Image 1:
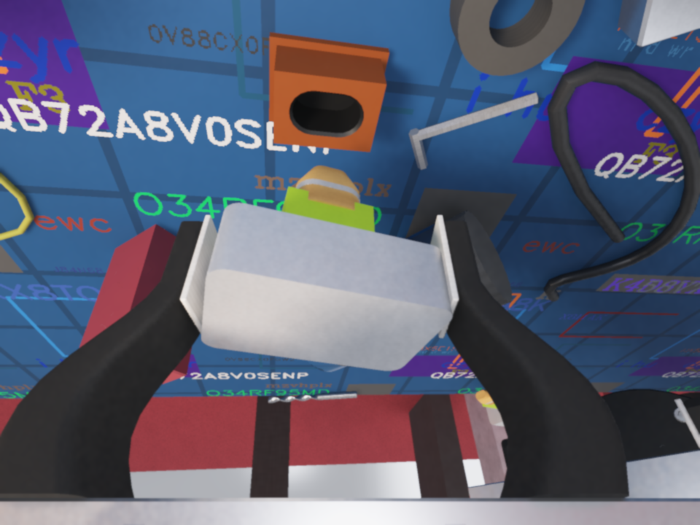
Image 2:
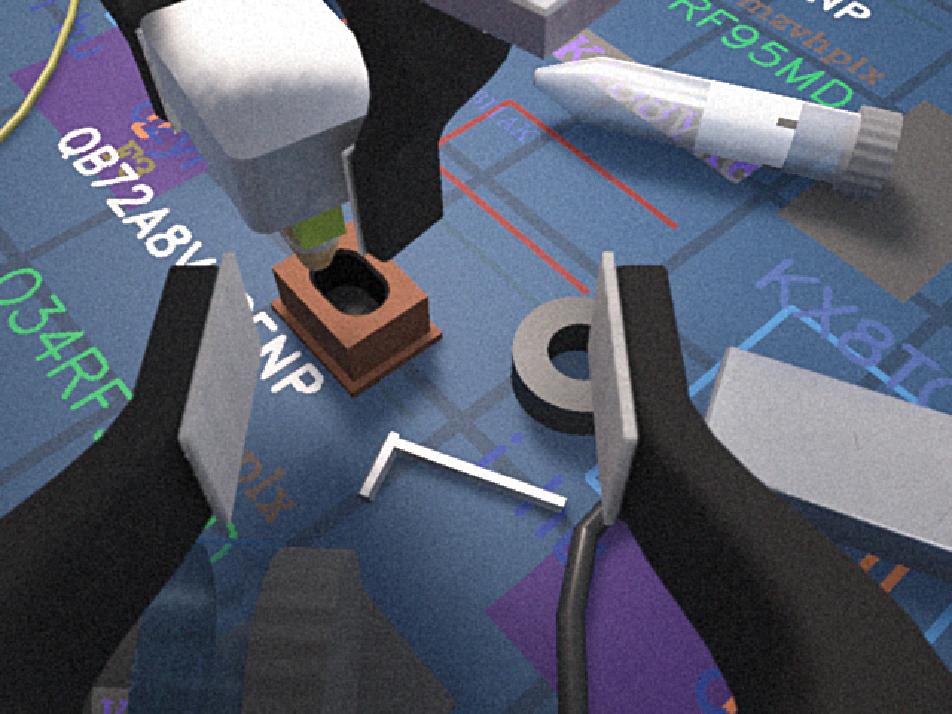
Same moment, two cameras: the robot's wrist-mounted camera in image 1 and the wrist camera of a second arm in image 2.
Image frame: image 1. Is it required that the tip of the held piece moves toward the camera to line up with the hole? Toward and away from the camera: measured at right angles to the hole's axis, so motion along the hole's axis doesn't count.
Yes

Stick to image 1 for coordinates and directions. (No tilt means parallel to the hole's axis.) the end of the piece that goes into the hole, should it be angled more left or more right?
left

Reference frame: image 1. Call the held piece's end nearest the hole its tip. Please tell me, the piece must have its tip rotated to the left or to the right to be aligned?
To the left.

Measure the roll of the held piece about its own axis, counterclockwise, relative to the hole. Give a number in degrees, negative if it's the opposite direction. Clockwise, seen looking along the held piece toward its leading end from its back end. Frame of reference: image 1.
-9

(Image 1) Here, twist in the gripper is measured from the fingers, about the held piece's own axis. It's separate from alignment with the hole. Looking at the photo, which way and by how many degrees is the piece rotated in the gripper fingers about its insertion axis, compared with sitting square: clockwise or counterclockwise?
clockwise, 18°

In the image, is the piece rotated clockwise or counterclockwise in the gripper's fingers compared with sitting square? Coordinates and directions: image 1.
clockwise

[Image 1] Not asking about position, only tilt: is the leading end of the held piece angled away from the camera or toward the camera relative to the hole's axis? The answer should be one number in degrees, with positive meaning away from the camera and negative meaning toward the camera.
1

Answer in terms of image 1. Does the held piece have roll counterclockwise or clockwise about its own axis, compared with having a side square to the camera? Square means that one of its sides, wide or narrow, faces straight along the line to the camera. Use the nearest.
Clockwise
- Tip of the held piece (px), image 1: [328, 176]
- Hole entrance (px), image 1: [326, 115]
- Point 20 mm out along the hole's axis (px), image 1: [328, 161]
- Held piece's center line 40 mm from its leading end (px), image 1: [322, 298]
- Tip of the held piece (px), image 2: [312, 253]
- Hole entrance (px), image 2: [349, 281]
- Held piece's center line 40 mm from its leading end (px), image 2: [274, 93]
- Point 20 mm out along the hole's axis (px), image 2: [338, 221]
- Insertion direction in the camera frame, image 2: [-0.01, 0.56, 0.83]
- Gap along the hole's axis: 16.7 mm
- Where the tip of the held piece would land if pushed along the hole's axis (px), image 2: [323, 301]
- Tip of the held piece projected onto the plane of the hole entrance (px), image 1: [327, 138]
